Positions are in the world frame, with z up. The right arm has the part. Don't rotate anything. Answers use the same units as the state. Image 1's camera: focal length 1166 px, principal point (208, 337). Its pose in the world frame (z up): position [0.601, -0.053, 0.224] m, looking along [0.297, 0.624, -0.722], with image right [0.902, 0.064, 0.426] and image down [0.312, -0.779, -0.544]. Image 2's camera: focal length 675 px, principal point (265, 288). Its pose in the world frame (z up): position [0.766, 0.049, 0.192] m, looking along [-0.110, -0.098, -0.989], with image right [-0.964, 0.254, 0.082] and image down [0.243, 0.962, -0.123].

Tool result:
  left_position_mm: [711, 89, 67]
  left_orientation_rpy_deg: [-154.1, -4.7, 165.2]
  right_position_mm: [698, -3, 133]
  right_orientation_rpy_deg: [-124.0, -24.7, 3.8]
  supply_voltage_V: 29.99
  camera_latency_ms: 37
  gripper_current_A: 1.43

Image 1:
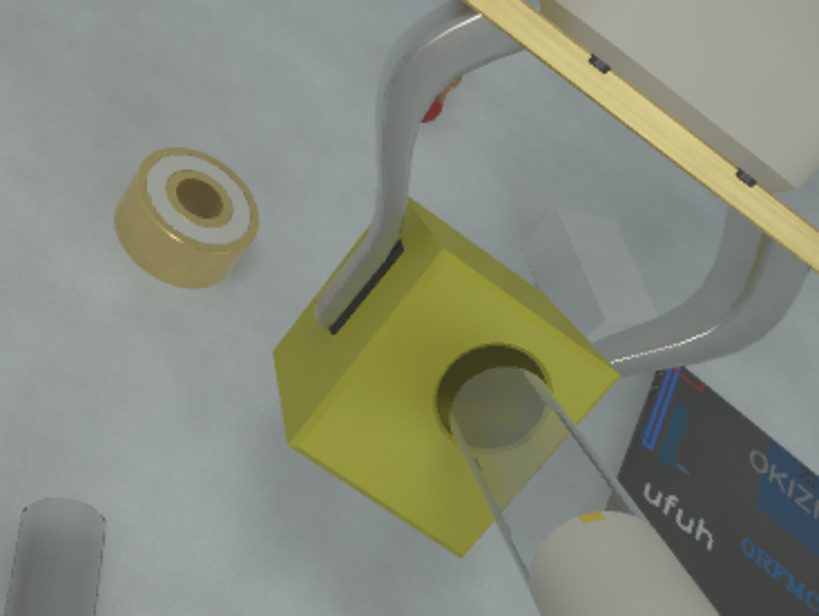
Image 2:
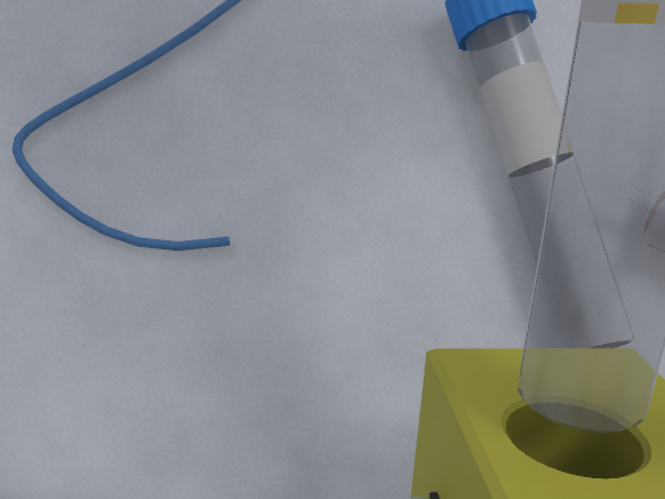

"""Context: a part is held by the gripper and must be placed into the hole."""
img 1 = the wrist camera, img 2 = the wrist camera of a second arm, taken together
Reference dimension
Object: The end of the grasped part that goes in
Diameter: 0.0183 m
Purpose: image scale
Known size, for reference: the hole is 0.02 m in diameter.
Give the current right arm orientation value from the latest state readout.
[-124.0, -24.7, 3.8]
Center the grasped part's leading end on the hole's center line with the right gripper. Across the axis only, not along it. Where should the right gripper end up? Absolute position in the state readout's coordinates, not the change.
[698, -3, 133]
